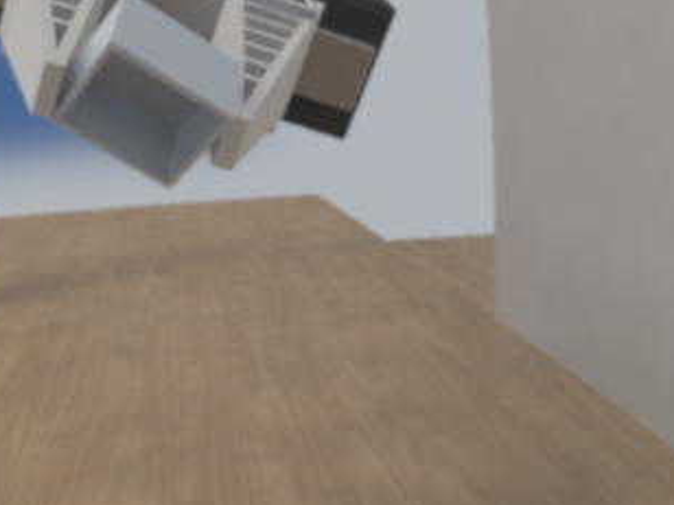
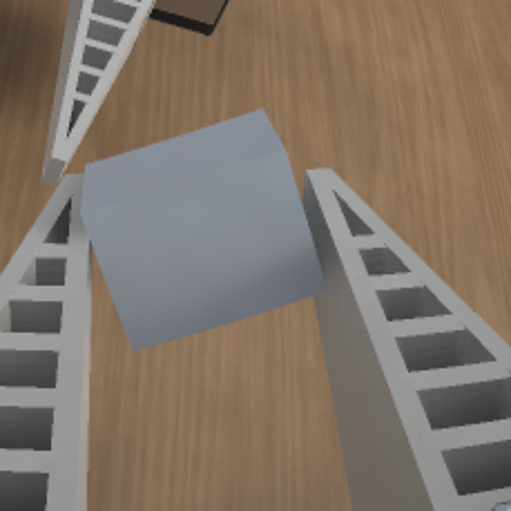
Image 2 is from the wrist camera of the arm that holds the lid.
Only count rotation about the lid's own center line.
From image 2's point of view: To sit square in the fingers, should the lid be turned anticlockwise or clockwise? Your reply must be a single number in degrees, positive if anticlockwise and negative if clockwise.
-18

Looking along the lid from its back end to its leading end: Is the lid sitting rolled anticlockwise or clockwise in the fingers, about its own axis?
anticlockwise
